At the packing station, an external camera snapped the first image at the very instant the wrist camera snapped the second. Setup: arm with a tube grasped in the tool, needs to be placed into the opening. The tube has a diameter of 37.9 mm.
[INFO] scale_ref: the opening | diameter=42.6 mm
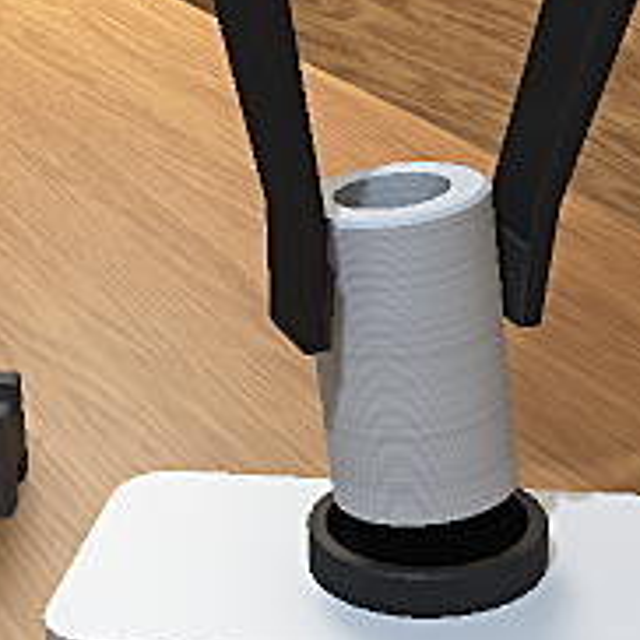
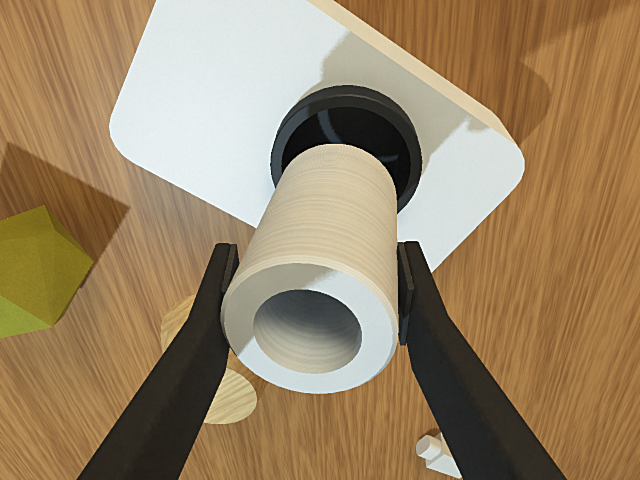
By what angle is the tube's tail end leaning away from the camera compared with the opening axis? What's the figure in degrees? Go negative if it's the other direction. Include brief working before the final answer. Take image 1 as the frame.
If it were straight, the tube would be seen about 64° from end-on
It's seen about 65° from end-on
Its tail end leans 65 - 64 = 1° further from the camera, so its tip points nearer to the camera
Answer: 1
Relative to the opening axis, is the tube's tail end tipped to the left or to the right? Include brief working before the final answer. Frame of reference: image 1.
Tip at (425, 483)
50 mm back along its center line: (399, 252)
If it were straight, that would be at (422, 253)
The difference has a component of 23.7 px to the left
At about 5.16 px/mm, that's 23.7 / 5.16 = 4.6 mm
Its tail end leans asin(4.6 / 50) = 5° that way, so its tip points to the right
Answer: left
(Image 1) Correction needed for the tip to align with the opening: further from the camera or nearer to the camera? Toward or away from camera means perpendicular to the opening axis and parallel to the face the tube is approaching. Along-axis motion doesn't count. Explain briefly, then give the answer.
Image 1: tip at (425, 483), opening at (426, 518)
Image 2: tip at (336, 200), opening at (345, 169)
Let g be the gap along the axis, d the offset away from image 1's camera, and s the offset to the right in image 1
s ≈ -0.2 mm
In image 1 it looks 7.1 mm out along the axis: 0.89 g + 0.46 d = 7.1
In image 2 it looks 9.7 mm out along the axis: 0.44 g - 0.81 d + 0.38 s = 9.7
Solving: g = 11.1 mm, d = -6.0 mm
Answer: further
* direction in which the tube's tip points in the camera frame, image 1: [0.14, 0.92, 0.36]
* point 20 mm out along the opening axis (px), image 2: (344, 199)
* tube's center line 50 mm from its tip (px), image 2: (315, 296)
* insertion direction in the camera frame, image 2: [0.05, -0.56, 0.82]
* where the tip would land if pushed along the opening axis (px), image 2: (337, 184)
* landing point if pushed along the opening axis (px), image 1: (426, 532)
